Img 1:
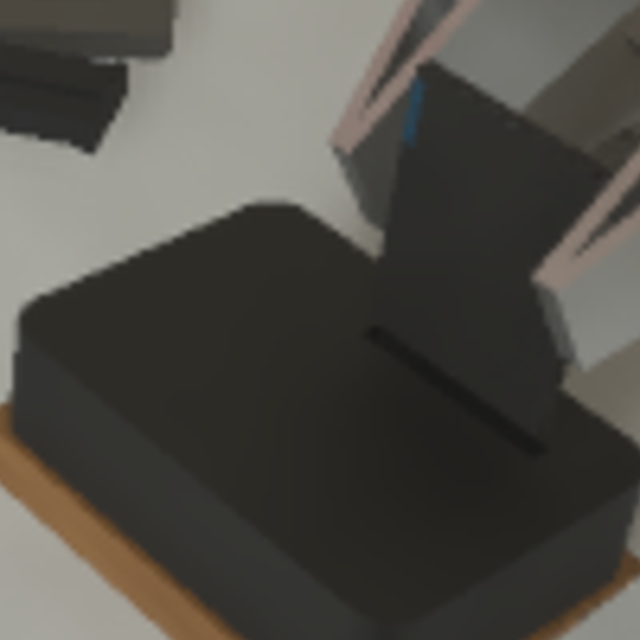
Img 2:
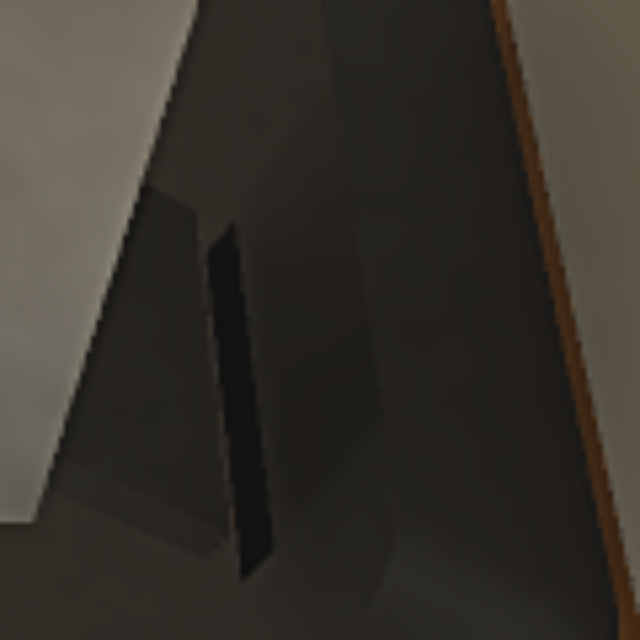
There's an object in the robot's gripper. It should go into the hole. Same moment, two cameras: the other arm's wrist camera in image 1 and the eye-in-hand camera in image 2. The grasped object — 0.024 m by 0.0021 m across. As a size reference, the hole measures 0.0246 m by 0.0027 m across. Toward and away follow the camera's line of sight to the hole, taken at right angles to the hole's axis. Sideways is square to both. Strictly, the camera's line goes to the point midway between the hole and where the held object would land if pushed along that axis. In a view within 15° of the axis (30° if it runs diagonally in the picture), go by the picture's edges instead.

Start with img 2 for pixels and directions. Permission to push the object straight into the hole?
Yes. It's lined up and straight, so slide it straight in.

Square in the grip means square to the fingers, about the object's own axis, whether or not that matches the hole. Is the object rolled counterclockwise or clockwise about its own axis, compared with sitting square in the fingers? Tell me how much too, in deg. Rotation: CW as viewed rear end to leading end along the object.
0.0°
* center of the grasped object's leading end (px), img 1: (456, 373)
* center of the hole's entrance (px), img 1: (452, 389)
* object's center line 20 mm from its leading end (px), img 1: (491, 217)
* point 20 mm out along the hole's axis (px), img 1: (488, 235)
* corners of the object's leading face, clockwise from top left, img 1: (367, 317), (381, 310), (550, 432), (536, 440)
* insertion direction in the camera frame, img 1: [-0.10, 0.81, 0.58]
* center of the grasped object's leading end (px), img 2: (203, 379)
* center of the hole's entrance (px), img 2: (238, 394)
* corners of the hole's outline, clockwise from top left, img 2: (235, 219), (275, 550), (241, 583), (205, 253)
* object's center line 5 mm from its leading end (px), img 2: (125, 341)
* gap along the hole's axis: 2.3 mm
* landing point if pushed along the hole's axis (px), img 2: (237, 396)
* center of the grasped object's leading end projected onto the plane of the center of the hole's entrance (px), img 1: (452, 390)

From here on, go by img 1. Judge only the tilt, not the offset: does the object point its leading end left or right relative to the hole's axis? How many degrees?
0.2° right
